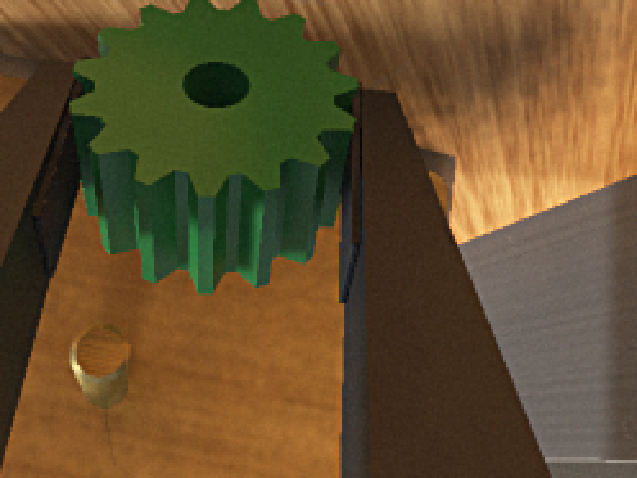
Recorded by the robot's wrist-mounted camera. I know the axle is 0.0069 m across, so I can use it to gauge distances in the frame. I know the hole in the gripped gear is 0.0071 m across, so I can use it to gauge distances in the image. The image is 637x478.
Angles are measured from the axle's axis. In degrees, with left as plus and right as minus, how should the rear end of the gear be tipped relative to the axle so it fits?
-5°

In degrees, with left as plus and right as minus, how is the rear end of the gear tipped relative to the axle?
+5°

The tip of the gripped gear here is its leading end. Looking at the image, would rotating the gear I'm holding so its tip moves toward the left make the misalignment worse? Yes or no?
No

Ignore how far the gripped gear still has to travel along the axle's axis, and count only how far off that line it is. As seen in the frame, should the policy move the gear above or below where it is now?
Below

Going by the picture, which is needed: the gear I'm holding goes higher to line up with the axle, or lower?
lower

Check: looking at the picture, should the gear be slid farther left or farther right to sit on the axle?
Farther left

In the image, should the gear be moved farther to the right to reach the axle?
No

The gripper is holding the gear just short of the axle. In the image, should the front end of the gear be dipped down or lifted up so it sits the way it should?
up
